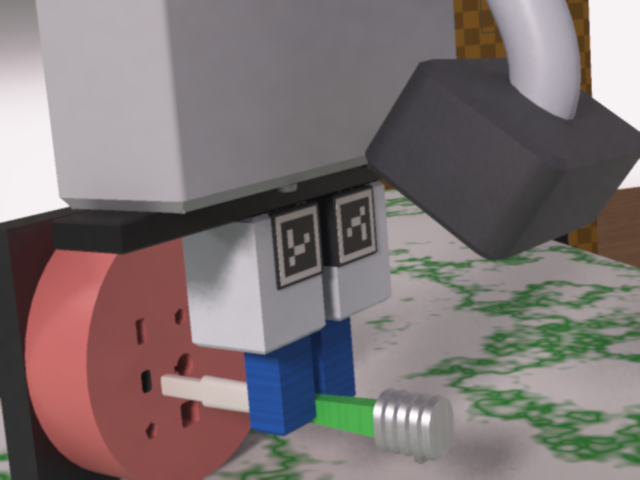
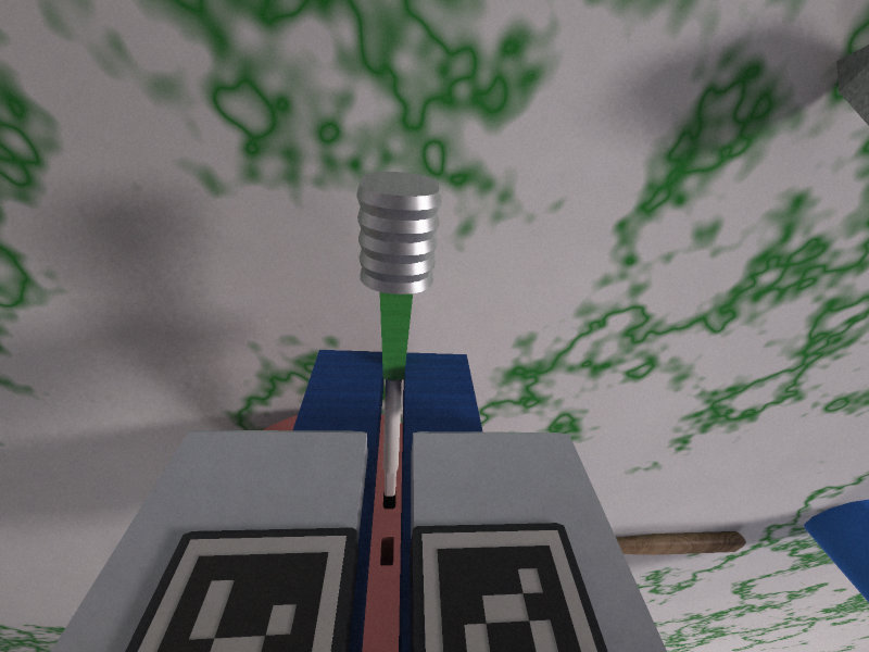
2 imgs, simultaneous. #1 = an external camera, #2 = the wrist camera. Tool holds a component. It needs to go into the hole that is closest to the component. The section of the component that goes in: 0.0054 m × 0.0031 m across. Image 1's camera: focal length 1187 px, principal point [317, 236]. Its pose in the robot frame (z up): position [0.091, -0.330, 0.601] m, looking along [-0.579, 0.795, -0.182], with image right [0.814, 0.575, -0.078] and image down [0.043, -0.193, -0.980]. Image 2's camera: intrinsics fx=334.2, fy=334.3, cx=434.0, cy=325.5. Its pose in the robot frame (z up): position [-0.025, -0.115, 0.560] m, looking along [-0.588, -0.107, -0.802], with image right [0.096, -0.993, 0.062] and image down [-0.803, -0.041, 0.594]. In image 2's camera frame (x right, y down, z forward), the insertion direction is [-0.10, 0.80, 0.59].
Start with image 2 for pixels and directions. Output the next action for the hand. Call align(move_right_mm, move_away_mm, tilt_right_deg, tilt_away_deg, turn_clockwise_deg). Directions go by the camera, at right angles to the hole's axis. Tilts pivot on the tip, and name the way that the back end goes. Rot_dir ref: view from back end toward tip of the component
align(0.0, 0.0, 0, 0, 0)
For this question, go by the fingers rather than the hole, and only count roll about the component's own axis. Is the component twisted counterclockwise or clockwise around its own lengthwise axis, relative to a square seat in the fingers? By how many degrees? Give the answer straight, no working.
0 deg
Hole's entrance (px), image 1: [146, 381]
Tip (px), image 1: [165, 384]
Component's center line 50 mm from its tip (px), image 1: [321, 409]
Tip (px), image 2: [390, 487]
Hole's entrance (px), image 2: [389, 498]
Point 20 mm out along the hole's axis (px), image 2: [391, 460]
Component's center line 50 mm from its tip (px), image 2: [394, 355]
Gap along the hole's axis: 6.7 mm
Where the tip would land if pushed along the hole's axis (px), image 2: [389, 498]
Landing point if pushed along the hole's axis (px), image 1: [146, 381]
